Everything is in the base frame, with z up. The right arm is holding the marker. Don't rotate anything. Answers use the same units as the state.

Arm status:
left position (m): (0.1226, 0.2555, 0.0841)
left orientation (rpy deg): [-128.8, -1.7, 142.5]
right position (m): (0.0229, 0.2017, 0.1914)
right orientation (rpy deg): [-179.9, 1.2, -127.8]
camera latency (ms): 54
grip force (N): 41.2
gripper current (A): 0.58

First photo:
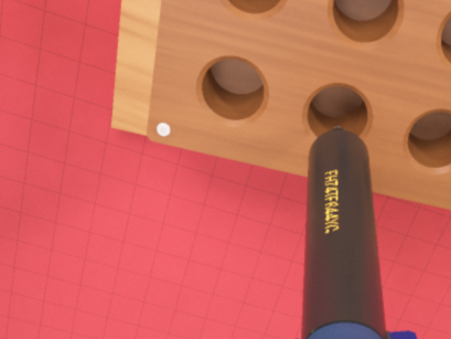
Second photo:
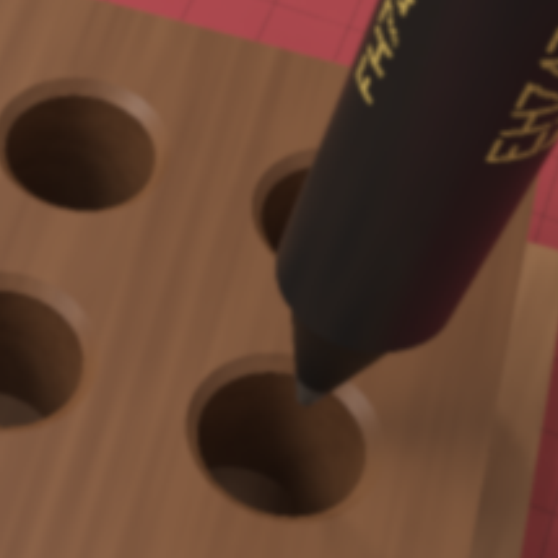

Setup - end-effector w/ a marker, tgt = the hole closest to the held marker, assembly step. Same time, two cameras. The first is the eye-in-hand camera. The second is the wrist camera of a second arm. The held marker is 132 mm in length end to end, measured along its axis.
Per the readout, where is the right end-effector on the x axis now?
0.0229
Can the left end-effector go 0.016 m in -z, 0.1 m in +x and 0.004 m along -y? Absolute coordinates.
(0.2226, 0.2515, 0.0681)
